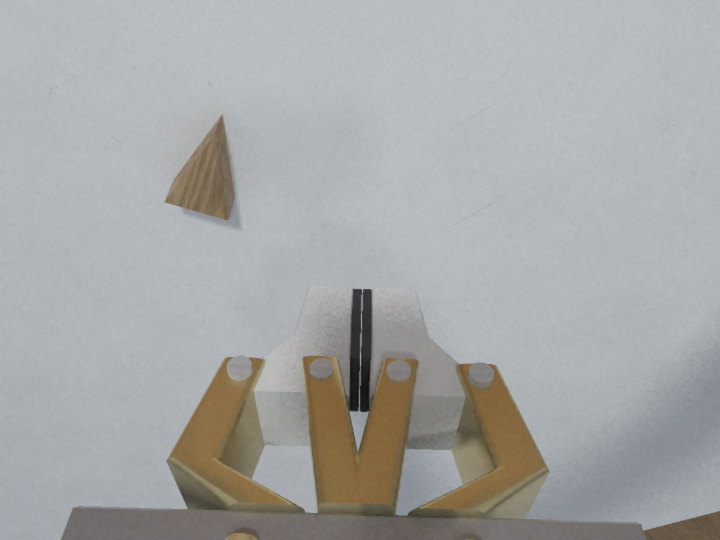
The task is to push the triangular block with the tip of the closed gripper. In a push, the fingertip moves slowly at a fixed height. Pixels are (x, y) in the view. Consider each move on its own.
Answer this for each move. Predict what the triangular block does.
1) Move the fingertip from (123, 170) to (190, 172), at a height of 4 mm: It slides, and turns counterclockwise by about 40° (seen from above).
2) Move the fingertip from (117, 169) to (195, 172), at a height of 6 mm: It slides, and turns counterclockwise by about 40° (seen from above).
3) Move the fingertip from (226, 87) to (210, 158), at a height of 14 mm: It slides along with almost no turn.
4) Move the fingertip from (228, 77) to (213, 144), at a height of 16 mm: It slides along with almost no turn.
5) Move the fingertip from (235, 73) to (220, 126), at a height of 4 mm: It slides along with almost no turn.
